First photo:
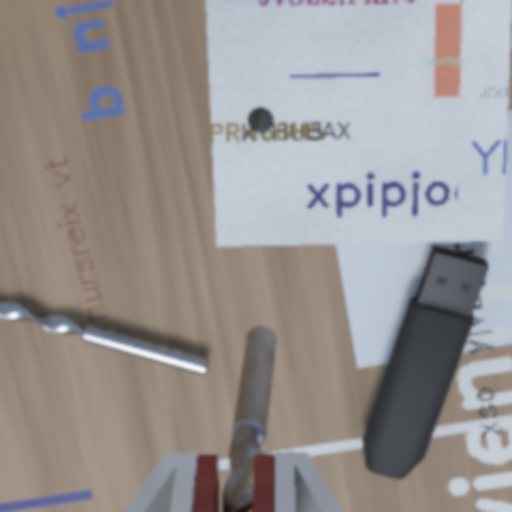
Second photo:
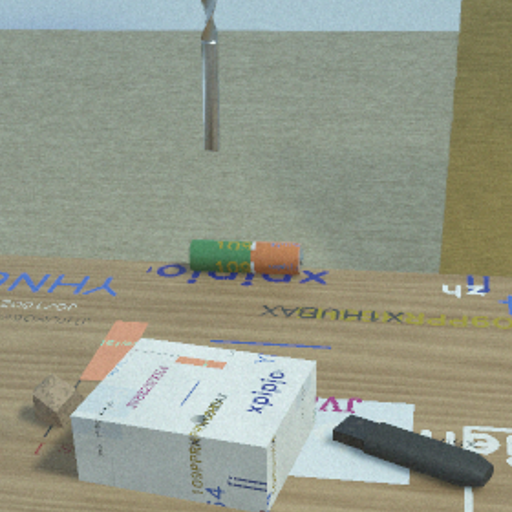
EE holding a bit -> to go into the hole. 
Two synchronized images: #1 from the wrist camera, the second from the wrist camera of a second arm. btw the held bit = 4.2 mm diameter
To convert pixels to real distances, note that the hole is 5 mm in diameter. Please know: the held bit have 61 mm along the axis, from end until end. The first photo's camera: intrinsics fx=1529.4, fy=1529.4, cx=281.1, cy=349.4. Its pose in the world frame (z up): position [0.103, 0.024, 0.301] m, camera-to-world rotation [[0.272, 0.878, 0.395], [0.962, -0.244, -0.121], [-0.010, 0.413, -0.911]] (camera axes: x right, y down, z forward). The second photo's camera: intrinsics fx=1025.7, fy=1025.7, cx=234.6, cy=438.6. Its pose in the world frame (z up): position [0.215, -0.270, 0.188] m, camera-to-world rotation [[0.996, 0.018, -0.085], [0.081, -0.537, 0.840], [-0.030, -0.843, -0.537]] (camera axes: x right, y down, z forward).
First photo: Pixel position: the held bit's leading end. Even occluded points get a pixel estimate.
[261, 338]
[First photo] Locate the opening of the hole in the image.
[260, 120]
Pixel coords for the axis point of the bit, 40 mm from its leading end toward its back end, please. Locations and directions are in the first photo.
[241, 490]
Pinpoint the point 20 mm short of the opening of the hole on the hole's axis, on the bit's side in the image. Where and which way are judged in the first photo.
[258, 151]
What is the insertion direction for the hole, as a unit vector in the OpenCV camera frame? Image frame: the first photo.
[0.01, -0.41, 0.91]
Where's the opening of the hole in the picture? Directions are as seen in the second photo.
[198, 419]
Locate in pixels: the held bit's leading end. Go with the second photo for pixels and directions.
[212, 149]
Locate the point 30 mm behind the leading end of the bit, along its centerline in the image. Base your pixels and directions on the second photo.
[209, 29]
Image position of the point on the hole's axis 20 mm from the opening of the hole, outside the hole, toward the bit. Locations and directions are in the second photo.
[194, 361]
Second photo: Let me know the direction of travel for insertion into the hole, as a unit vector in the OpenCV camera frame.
[0.03, 0.84, 0.54]
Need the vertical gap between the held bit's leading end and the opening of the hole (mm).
82.9 mm
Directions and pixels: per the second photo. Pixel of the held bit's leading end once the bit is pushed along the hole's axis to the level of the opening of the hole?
[223, 419]
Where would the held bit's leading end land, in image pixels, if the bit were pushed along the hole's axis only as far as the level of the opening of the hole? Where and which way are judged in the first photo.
[271, 159]
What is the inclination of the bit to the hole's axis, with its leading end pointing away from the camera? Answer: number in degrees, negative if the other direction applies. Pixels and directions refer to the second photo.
+3
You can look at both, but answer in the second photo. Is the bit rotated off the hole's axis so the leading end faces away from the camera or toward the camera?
away
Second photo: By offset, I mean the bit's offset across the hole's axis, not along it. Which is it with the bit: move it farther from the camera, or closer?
Move it farther from the camera, 1.1 mm.
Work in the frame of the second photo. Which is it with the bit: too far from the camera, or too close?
Too close to the camera, 1.1 mm.
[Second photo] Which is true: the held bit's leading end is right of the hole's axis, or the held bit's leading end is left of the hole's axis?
right
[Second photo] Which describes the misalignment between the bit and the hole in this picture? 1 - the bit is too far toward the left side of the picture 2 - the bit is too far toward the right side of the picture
2
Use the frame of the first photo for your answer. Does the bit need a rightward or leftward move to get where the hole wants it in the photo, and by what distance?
Leftward, 2.5 mm
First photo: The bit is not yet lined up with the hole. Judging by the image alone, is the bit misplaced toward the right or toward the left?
Toward the right
